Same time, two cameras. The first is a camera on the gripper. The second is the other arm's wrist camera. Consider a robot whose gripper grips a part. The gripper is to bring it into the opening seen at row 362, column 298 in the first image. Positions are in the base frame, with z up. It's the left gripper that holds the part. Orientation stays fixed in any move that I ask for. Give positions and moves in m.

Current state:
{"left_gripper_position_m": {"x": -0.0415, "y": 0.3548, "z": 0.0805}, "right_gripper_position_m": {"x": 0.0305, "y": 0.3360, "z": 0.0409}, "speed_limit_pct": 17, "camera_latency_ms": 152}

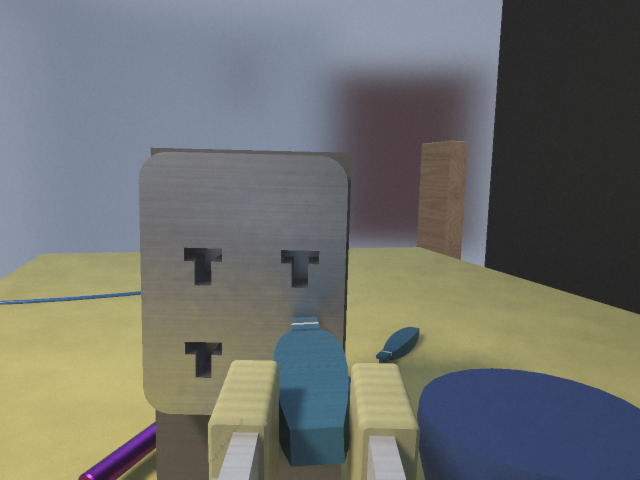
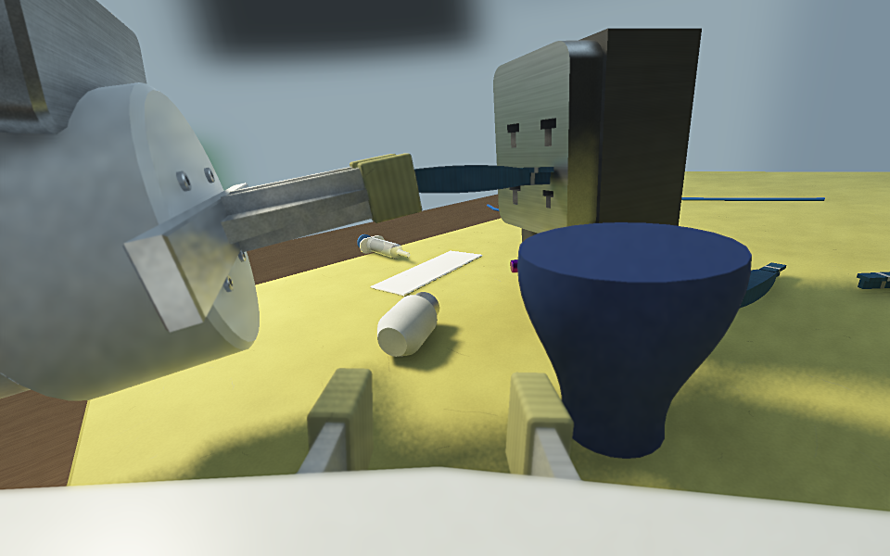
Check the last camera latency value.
152 ms
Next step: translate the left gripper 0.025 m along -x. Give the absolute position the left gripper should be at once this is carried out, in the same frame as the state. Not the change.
{"x": -0.0665, "y": 0.3548, "z": 0.0805}
